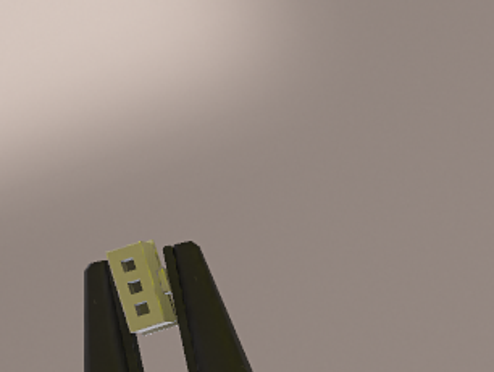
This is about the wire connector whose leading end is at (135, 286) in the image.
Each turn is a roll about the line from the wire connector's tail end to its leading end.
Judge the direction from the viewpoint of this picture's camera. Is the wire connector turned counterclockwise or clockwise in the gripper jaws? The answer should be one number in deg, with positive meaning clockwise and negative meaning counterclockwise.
-5
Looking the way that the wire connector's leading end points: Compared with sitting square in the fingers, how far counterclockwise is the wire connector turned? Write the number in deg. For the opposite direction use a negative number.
-5
